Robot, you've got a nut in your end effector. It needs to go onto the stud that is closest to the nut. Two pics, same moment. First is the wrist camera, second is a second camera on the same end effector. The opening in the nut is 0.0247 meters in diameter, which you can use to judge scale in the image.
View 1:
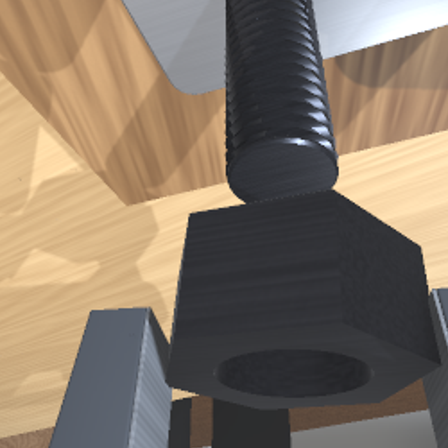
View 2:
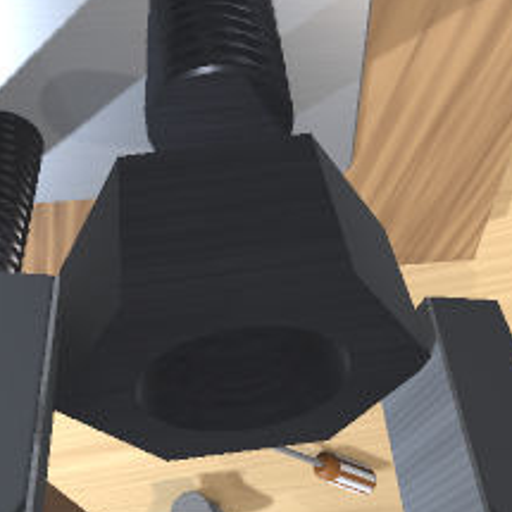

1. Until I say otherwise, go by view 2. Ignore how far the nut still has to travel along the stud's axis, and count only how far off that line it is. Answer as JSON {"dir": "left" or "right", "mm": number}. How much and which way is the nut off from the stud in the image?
{"dir": "left", "mm": 0.9}

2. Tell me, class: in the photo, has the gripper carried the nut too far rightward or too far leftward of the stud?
It has carried it too far leftward.

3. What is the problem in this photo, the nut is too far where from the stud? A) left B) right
A

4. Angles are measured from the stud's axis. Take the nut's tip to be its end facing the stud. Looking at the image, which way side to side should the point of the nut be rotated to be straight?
Right

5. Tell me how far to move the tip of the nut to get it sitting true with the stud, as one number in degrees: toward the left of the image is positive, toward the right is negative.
-4°

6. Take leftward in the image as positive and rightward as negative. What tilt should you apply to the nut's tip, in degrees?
-4°

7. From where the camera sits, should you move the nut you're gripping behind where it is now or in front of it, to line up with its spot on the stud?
In front

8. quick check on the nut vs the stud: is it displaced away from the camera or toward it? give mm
away from the camera, 2.8 mm

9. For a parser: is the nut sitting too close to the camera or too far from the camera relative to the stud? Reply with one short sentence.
It is too far from the camera.
